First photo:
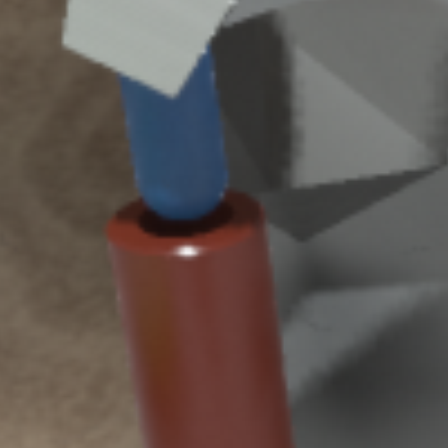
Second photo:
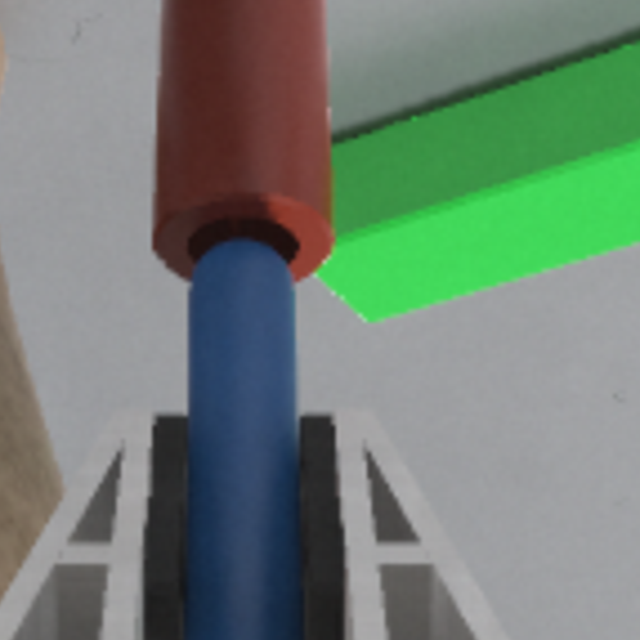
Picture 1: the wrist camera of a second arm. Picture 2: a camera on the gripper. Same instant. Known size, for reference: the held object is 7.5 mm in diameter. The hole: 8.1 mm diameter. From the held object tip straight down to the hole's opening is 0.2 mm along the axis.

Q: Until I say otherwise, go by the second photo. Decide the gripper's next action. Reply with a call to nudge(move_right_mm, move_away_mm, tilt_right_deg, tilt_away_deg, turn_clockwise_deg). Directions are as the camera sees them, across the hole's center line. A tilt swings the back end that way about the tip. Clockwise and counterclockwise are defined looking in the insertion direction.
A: nudge(0.1, 0.2, 0, 0, 0)
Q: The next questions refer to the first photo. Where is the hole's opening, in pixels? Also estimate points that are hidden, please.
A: (185, 217)
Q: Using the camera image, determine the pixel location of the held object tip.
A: (187, 214)
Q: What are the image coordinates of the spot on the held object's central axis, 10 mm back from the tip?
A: (171, 103)
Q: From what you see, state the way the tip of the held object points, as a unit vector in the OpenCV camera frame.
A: [0.02, 0.86, 0.51]
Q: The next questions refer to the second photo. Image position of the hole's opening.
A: (243, 247)
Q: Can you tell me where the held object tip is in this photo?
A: (241, 247)
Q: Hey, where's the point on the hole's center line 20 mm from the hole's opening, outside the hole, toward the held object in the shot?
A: (242, 517)
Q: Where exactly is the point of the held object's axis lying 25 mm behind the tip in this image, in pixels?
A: (244, 595)
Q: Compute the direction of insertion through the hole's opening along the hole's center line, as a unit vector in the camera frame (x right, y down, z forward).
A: [0.00, -0.71, 0.70]
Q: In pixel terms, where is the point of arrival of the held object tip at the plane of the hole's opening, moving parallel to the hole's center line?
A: (241, 246)
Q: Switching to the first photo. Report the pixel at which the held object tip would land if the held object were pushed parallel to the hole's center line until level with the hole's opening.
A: (187, 216)
